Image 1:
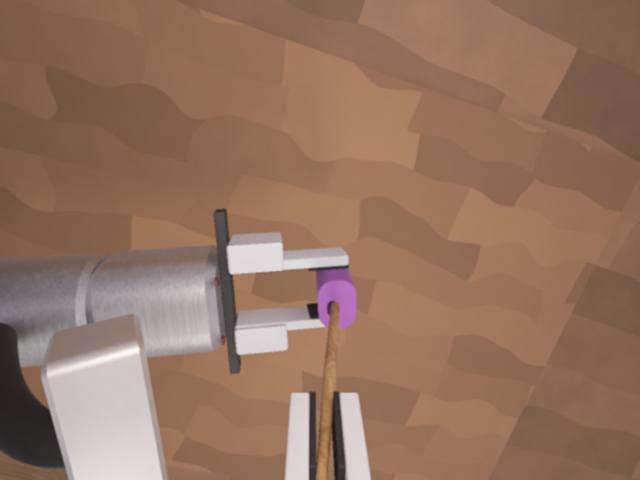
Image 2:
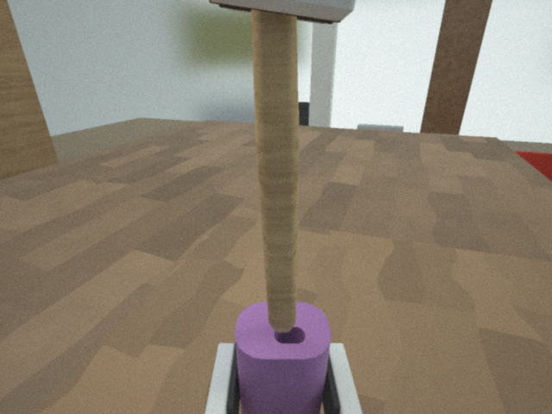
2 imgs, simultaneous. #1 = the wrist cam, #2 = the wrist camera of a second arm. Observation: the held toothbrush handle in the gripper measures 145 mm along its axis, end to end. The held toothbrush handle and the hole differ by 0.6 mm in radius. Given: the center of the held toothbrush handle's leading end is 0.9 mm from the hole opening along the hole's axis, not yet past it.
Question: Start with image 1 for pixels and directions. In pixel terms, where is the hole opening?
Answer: (332, 308)
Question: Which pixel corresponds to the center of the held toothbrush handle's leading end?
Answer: (335, 305)
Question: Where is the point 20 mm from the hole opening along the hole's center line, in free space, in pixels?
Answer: (335, 327)
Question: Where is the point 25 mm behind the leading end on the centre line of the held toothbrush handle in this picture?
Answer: (333, 328)
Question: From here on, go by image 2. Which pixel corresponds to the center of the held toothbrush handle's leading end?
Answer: (282, 328)
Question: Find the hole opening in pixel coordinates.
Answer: (289, 335)
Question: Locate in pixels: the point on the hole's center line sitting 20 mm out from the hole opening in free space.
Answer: (292, 284)
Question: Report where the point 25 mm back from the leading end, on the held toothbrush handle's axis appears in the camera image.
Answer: (280, 270)
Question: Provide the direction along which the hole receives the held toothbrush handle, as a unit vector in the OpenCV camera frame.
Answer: [0.00, 0.88, 0.48]
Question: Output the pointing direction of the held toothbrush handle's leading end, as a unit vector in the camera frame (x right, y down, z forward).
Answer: [0.04, 0.82, 0.58]
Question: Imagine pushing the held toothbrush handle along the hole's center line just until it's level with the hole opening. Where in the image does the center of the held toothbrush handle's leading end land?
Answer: (282, 330)
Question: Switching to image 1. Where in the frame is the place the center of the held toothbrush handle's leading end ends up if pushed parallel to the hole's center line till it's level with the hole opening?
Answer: (335, 305)
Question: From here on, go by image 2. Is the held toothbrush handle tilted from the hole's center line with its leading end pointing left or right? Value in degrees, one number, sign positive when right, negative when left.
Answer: 2
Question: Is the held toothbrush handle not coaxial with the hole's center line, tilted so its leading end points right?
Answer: Yes
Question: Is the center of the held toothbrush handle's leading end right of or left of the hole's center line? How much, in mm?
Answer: 2 mm left
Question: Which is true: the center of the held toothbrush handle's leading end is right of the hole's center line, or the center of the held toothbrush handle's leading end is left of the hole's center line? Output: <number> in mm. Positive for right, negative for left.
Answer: -2
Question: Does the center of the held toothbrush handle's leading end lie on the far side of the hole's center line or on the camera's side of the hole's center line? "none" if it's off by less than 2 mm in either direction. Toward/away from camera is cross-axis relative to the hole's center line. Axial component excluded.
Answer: none
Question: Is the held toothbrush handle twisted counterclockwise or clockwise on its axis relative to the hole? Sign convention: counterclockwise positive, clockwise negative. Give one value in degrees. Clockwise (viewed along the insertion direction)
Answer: -1
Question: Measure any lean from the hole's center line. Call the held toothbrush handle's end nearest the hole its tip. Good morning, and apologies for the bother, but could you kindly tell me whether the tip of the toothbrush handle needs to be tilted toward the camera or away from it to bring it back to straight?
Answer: Toward
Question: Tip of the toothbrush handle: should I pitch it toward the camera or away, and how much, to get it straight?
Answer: Toward, 7°
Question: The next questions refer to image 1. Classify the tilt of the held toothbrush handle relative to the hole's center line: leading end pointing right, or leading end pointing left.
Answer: Right
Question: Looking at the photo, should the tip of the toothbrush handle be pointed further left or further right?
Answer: It should be pointed further left.
